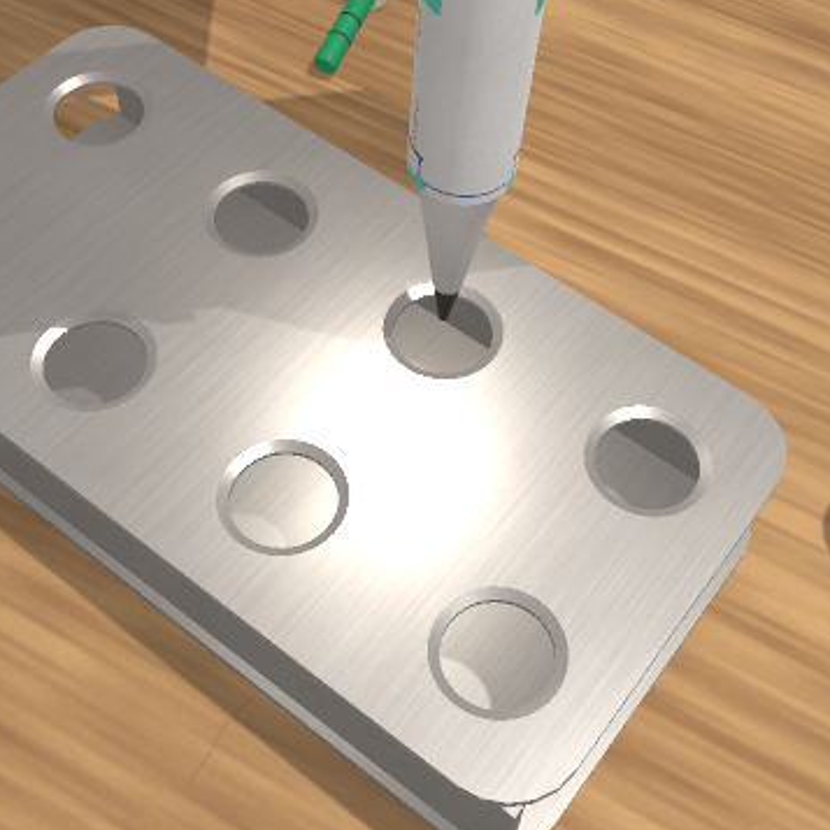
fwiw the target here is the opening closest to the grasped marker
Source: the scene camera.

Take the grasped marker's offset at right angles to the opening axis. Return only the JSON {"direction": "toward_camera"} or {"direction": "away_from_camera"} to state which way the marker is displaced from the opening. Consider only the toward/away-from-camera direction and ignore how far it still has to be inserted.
{"direction": "away_from_camera"}
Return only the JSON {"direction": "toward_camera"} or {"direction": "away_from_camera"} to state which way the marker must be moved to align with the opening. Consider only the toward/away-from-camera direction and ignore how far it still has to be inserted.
{"direction": "toward_camera"}
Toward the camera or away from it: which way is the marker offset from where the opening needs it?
Away
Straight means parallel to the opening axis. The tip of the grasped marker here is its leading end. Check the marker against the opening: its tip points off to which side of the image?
Left
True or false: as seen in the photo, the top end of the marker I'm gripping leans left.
False
